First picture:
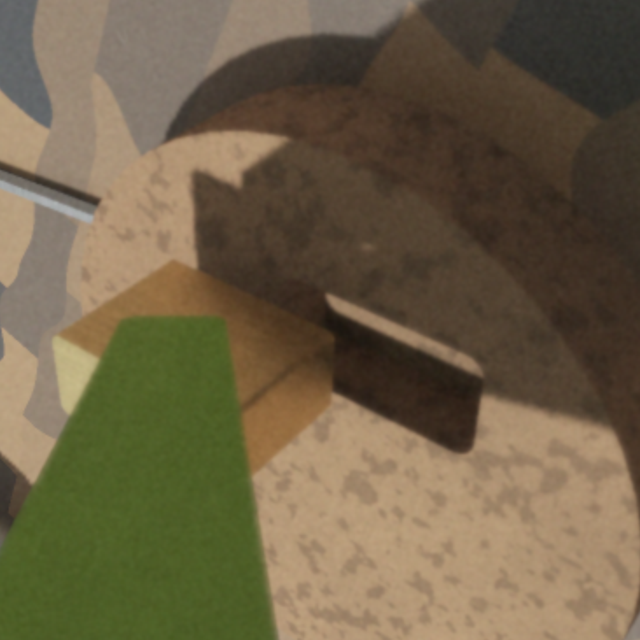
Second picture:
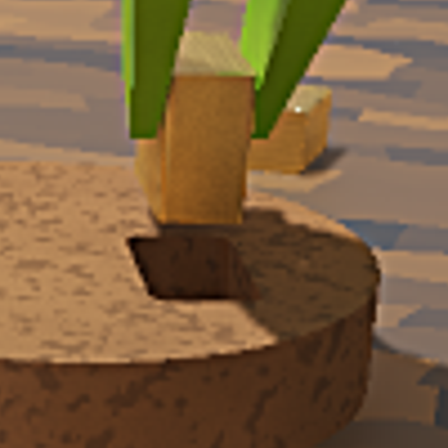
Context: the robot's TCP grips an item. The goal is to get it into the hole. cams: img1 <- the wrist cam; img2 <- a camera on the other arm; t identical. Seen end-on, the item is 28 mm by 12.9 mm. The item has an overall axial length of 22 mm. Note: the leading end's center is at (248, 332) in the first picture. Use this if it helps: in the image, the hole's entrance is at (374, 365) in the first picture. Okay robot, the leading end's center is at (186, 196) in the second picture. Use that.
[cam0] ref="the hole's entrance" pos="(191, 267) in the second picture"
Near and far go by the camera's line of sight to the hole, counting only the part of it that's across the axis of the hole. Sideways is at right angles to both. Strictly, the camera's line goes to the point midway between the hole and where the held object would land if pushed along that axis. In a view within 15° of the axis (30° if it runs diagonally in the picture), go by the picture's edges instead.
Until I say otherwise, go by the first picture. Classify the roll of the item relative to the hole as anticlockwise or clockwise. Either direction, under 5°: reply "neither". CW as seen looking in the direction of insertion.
neither
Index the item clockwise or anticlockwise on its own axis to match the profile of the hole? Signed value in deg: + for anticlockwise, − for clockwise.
0
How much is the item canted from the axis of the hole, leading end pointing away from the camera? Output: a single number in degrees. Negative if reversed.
1
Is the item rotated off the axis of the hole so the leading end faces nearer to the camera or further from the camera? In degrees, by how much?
1° further
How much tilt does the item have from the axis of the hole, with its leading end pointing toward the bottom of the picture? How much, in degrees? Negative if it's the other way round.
0
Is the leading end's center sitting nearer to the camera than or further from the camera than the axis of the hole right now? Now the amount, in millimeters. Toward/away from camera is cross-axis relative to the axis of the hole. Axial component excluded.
8.6 mm further
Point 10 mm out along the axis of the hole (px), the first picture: (330, 405)
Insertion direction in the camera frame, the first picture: [0.61, -0.47, 0.64]
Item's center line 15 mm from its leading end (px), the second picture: (195, 98)
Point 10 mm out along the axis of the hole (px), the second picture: (196, 201)
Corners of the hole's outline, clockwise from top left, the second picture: (123, 235), (228, 236), (266, 302), (151, 301)
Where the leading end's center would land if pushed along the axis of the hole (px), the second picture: (184, 234)
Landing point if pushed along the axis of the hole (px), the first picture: (275, 311)
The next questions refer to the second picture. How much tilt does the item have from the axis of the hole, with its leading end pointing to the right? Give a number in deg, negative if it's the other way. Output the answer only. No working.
-1
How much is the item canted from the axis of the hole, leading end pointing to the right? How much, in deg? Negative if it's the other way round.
-1
